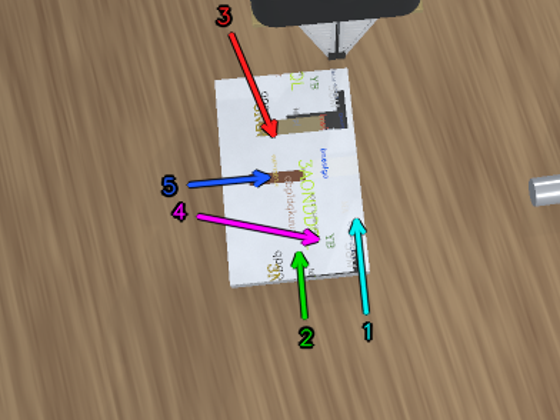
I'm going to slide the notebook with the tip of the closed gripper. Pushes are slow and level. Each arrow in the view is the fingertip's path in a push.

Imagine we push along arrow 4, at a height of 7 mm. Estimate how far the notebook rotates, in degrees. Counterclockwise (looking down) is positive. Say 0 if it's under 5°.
38
